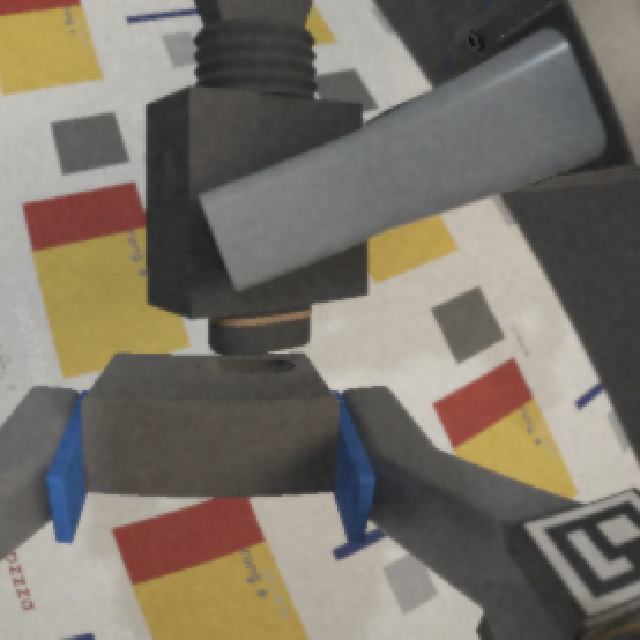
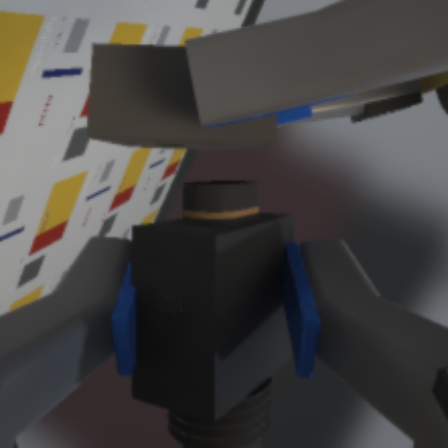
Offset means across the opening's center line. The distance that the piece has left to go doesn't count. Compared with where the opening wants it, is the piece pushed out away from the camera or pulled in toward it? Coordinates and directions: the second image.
Pulled in
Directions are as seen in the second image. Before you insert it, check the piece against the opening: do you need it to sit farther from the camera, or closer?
Farther
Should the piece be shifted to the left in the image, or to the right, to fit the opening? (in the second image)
It should be shifted to the left.
